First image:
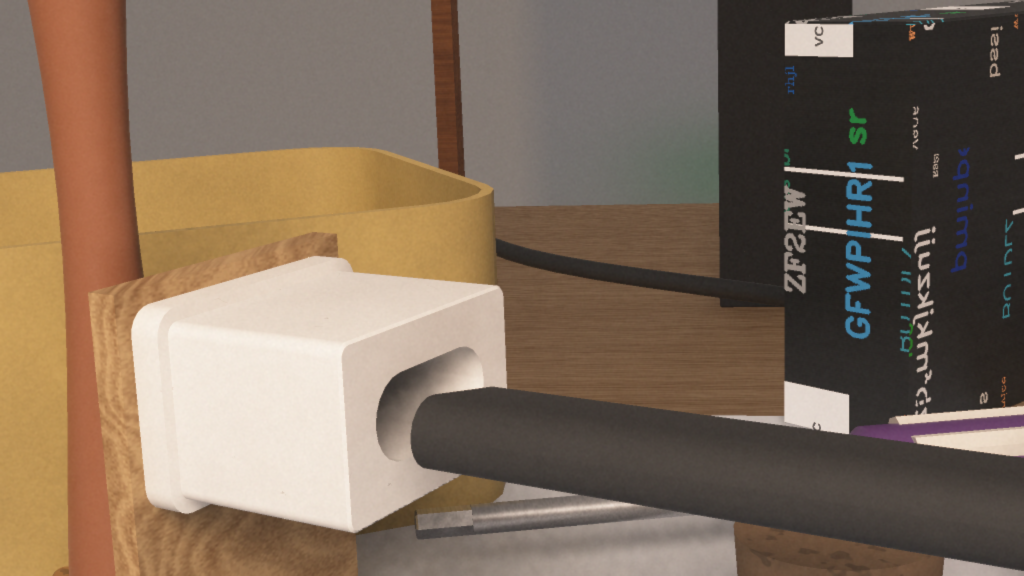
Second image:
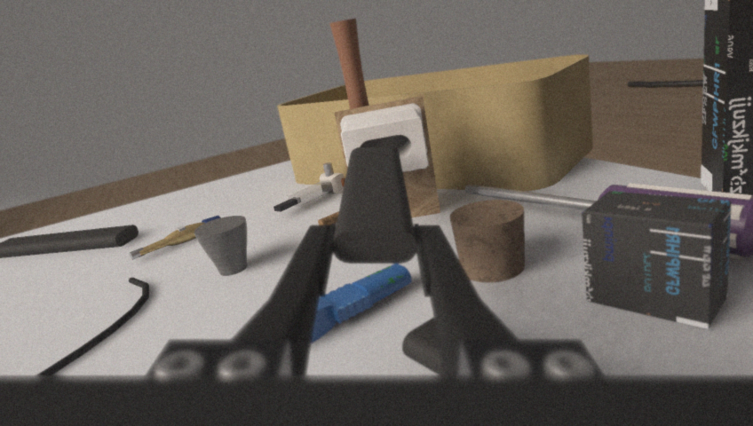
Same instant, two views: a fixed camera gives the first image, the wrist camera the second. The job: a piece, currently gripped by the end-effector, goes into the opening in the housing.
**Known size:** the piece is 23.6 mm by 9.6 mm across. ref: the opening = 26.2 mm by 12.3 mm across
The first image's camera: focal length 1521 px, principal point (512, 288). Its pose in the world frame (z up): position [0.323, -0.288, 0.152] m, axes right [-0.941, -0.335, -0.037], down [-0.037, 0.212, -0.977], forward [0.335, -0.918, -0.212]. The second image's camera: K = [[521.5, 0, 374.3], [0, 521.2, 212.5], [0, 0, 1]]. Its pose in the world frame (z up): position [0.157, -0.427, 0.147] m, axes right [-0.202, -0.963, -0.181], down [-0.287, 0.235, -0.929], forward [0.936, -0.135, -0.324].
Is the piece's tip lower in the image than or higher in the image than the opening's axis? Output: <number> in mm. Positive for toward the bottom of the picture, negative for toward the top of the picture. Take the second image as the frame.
+1.8
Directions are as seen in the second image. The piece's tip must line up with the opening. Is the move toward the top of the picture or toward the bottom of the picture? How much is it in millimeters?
Up, 1.8 mm
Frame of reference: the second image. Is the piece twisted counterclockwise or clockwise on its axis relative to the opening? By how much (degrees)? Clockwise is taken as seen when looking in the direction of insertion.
Clockwise, 11°
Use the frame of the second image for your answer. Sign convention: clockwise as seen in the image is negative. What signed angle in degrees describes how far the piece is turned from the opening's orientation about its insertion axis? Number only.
-11
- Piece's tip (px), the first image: (461, 426)
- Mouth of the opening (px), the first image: (432, 402)
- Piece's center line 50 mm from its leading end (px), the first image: (823, 481)
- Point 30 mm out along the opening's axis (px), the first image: (625, 430)
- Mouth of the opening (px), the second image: (385, 149)
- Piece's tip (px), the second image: (374, 157)
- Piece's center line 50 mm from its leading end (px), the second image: (374, 186)
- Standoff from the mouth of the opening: 8.3 mm
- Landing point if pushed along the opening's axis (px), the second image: (374, 153)
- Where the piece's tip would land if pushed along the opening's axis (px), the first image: (410, 418)
